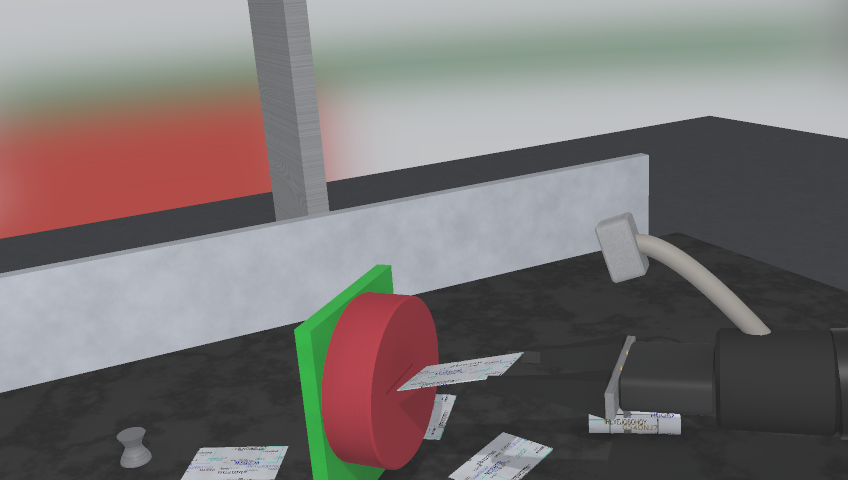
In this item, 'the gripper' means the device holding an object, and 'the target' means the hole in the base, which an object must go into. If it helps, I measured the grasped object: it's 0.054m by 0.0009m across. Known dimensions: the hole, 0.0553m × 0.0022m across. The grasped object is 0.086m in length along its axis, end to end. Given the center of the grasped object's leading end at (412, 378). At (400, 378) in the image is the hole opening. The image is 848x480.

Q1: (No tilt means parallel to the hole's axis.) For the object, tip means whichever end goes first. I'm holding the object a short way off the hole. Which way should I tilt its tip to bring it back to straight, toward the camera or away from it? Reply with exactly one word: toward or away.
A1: toward
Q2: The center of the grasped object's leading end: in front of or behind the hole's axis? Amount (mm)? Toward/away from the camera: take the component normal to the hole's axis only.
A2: 1.3 mm behind
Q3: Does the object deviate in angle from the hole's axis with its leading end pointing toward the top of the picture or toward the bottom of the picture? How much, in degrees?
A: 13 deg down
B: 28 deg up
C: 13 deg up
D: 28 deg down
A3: A
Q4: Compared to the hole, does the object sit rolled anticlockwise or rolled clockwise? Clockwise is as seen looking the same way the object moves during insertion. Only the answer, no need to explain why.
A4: clockwise
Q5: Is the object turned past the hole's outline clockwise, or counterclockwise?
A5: clockwise
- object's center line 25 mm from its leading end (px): (440, 374)
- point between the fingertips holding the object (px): (498, 368)
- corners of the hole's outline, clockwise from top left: (413, 361), (414, 364), (386, 395), (386, 392)
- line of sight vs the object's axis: 60 deg
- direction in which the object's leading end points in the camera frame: [-0.87, 0.20, 0.46]
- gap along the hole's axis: 9.3 mm
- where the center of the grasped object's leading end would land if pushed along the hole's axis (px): (401, 376)
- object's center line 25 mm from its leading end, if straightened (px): (441, 381)
